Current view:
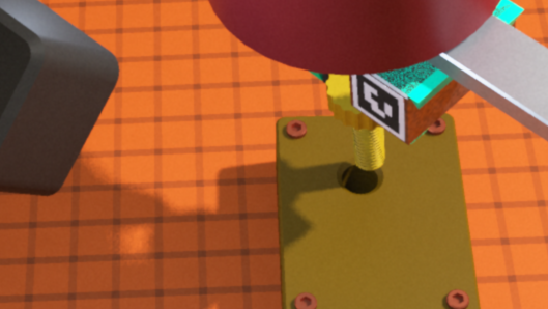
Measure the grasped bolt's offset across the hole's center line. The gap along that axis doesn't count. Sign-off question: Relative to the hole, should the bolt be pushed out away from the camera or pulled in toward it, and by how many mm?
In toward the camera, 2.1 mm
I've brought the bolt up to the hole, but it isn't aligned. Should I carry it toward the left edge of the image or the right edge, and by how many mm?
The left edge, 2.1 mm
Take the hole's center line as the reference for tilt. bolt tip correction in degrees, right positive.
-5
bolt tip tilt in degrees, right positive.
5
